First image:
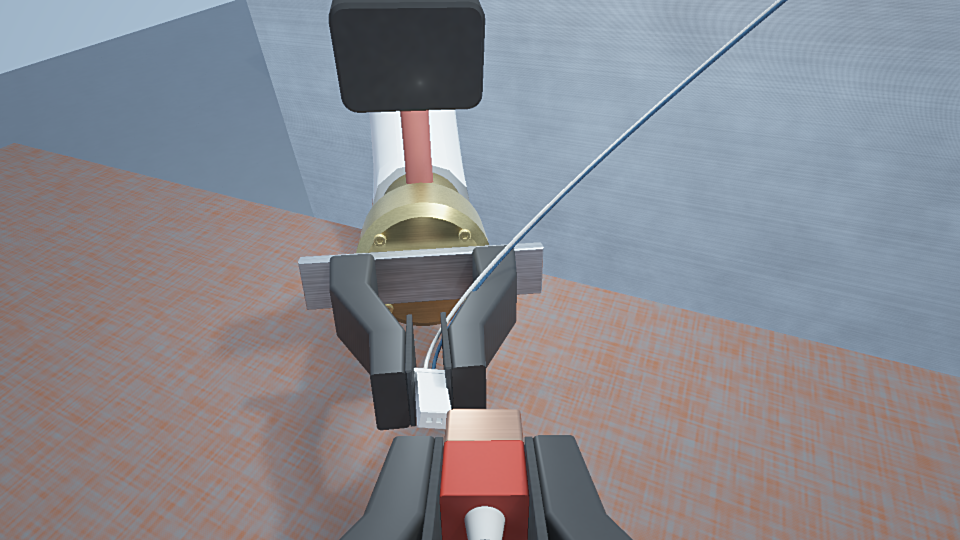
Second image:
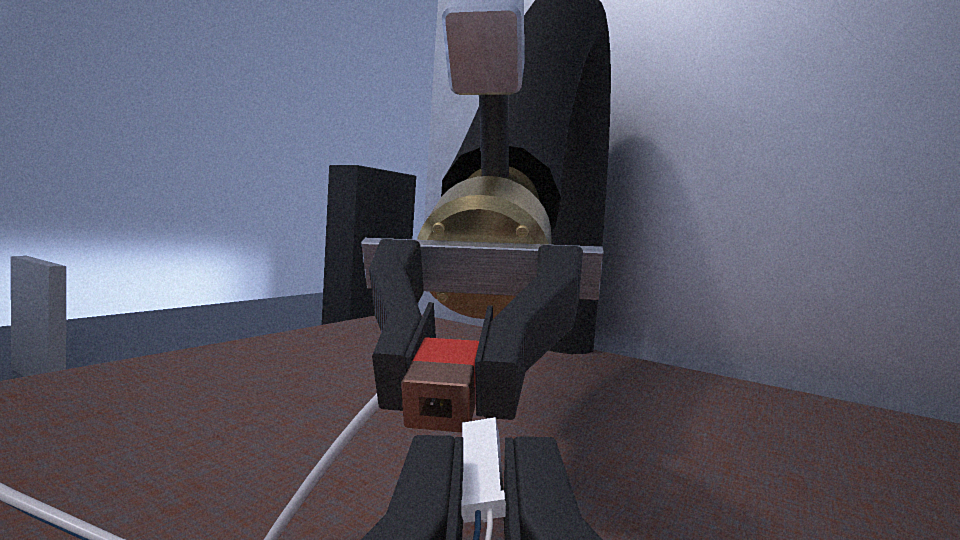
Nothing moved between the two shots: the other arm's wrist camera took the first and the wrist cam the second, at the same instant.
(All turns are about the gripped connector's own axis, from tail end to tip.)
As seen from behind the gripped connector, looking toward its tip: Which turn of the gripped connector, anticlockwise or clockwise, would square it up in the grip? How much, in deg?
11 degrees clockwise

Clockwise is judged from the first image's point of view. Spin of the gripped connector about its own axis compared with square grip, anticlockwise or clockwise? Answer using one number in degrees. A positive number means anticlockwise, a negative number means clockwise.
-11

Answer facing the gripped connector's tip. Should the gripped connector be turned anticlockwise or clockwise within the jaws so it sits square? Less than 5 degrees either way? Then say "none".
Anticlockwise
